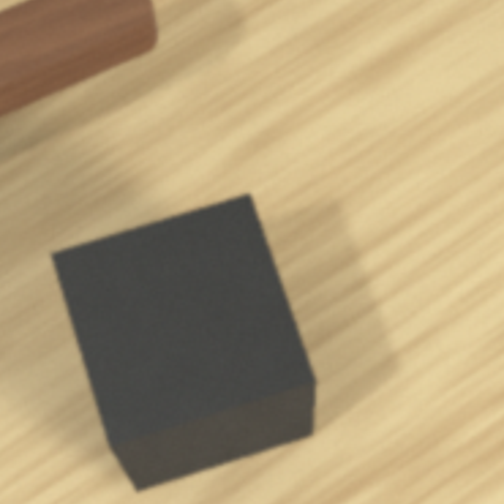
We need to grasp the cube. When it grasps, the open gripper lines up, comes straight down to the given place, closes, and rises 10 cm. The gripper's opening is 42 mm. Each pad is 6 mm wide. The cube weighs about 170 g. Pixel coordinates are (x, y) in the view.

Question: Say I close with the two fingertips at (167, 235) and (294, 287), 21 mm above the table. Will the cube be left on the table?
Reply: Yes
